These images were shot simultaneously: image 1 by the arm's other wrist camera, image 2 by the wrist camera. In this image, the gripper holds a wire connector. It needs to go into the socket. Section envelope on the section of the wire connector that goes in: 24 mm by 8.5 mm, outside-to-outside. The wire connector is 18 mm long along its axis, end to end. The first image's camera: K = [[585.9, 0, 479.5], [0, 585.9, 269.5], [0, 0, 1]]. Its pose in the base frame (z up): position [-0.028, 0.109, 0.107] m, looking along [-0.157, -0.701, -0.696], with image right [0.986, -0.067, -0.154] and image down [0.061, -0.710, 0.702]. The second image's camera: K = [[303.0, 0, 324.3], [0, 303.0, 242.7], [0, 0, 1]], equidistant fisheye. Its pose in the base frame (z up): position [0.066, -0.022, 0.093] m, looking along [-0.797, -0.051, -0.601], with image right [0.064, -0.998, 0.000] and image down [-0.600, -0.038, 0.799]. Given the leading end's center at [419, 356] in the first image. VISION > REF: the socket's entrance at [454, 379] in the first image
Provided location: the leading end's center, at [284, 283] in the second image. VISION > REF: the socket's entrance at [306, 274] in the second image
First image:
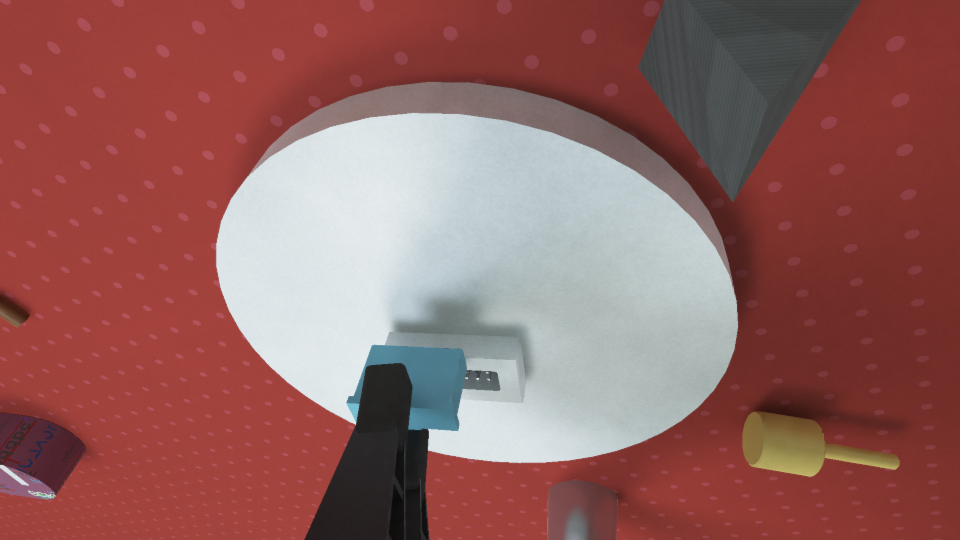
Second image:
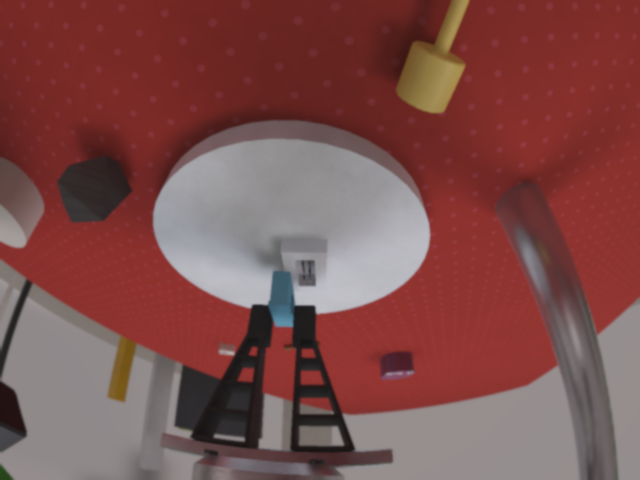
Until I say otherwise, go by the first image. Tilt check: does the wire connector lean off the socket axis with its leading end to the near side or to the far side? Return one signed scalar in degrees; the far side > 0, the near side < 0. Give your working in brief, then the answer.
If it were straight, the wire connector would be seen about 55° from end-on
It's seen about 55° from end-on
Its tail end leans 55 - 55 = 0°
Answer: 0

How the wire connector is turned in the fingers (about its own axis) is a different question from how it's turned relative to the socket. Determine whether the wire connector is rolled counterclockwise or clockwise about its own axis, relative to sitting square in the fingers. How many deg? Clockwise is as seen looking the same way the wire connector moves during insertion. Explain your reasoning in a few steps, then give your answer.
Across its leading end, its midline runs from [375, 354] to [465, 358]
Square in the fingers, that would run from [375, 354] to [465, 358]
So it's rolled about 0°
Answer: 0 degrees

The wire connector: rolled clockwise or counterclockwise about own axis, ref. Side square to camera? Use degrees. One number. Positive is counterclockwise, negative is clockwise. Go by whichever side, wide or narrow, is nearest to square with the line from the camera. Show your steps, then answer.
Across its leading end, its midline runs from [375, 354] to [465, 358]
Square to the camera, that would run from [373, 343] to [464, 368]
So it's rolled about 21° counterclockwise
Answer: 21

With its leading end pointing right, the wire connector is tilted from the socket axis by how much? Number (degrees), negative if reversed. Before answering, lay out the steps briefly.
Leading end at [419, 356]
10 mm back along its center line: [410, 389]
If it were straight, that would be at [410, 389]
The difference has a component of 0.0 px right
At about 4.11 px/mm, that's 0.0 / 4.11 = 0.0 mm
Its tail end leans asin(0.0 / 10) = 0° that way
Answer: 0

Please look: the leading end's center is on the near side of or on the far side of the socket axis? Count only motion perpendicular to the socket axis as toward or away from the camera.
Near side

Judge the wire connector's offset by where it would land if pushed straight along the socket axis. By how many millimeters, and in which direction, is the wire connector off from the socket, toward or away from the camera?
8.3 mm toward the camera
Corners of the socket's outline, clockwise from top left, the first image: [407, 366], [497, 371], [500, 391], [413, 386]
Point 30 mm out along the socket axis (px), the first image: [430, 486]
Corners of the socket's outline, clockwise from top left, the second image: [294, 259], [314, 259], [316, 286], [298, 286]
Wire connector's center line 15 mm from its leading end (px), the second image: [282, 311]
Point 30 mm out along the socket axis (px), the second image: [304, 334]
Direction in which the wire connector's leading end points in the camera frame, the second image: [0.00, -0.80, 0.60]
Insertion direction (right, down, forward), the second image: [0.00, -0.80, 0.60]
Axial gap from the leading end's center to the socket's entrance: 1.3 mm
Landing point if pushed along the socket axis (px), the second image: [284, 281]
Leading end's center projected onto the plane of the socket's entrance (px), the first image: [420, 352]

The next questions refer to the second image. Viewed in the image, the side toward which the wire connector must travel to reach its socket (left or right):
Right

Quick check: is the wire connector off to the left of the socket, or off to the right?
It's off to the left.
